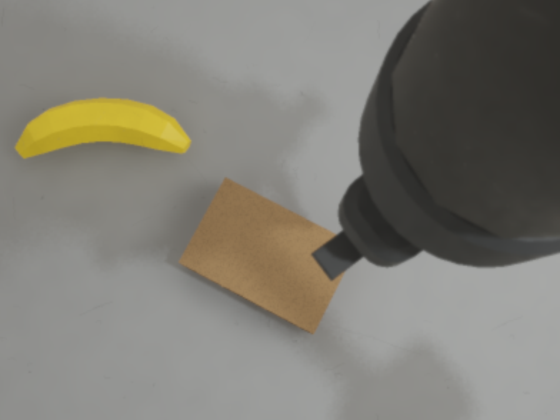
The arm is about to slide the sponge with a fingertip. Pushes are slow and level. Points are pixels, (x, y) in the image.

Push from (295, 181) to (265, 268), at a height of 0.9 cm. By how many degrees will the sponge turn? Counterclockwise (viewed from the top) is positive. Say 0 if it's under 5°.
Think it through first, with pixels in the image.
In the image, it goes mostly down.
The center of mass is at (268, 256).
The push's line passes through the center of mass.
Pushing down, through the center of mass, slides it with almost no turn.
Answer: 0
